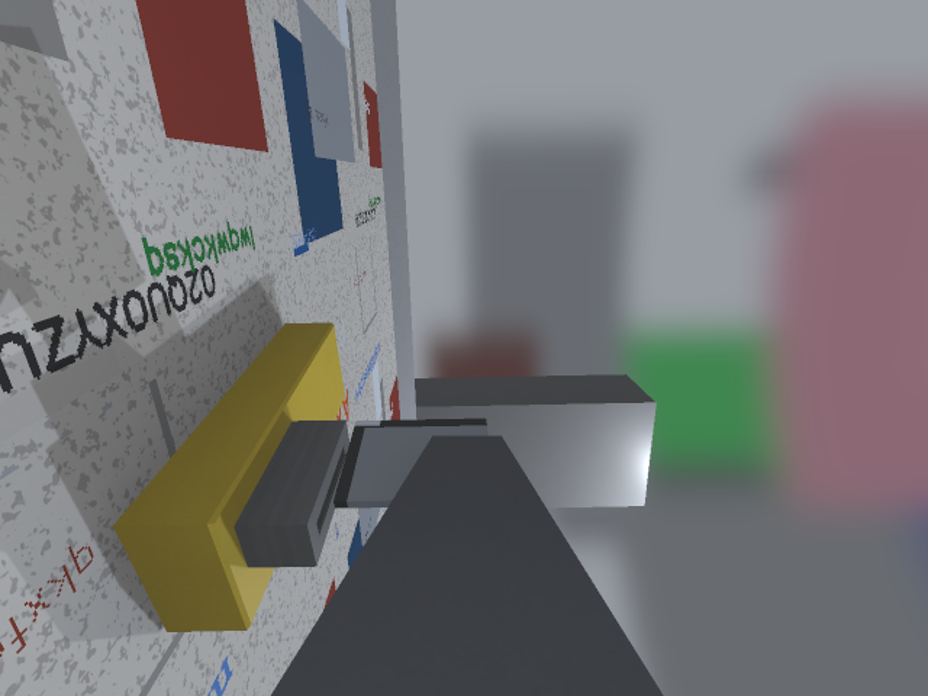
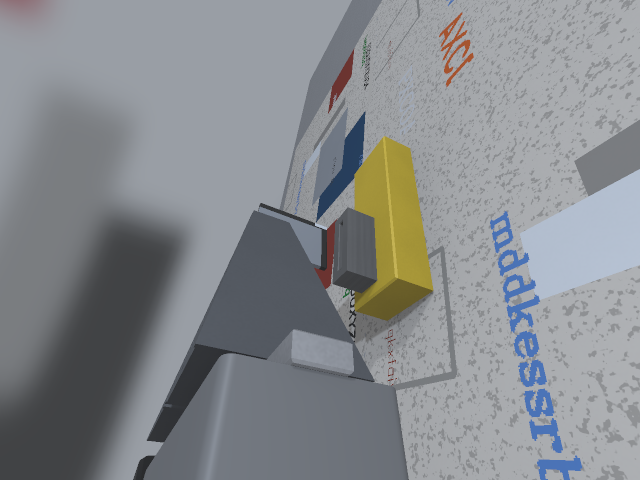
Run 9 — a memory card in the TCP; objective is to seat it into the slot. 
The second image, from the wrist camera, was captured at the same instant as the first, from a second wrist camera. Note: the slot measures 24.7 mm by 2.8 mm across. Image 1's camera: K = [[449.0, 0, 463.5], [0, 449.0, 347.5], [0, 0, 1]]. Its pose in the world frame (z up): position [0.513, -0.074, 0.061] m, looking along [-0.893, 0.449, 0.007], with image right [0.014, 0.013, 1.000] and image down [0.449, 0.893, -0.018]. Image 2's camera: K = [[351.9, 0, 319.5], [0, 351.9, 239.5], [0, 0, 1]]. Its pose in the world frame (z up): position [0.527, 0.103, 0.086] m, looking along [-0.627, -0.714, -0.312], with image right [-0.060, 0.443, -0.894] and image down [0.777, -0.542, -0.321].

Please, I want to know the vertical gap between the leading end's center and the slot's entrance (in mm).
4

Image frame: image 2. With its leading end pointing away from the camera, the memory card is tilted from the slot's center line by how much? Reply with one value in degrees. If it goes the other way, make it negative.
0

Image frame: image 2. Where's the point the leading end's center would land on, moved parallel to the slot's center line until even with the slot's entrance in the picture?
(333, 250)

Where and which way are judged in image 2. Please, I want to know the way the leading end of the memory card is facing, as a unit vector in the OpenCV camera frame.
[0.89, 0.32, 0.31]

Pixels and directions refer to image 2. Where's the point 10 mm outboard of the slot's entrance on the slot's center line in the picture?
(319, 236)

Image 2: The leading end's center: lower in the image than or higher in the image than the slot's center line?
lower

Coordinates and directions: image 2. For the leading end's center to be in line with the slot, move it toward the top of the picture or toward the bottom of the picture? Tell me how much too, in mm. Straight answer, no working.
4 mm up

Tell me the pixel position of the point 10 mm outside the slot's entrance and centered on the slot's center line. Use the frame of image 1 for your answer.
(377, 483)

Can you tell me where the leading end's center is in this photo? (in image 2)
(326, 248)

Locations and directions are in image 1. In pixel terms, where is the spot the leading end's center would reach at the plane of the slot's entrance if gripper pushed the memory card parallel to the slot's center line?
(329, 460)

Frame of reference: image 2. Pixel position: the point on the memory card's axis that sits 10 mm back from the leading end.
(305, 240)

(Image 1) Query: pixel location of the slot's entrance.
(333, 484)

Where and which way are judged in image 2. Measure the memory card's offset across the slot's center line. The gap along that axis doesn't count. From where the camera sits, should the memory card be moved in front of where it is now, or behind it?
in front

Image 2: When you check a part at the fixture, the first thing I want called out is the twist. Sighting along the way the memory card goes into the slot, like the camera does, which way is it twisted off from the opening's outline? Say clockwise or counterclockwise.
counterclockwise

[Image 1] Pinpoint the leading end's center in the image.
(346, 460)

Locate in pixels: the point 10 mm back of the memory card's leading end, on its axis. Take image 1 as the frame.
(390, 459)

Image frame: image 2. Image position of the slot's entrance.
(340, 243)

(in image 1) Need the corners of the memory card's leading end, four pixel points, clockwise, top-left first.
(355, 420), (356, 427), (334, 508), (332, 501)

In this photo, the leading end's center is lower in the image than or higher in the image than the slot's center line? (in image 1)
higher

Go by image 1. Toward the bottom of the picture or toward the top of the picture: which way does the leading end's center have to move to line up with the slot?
down
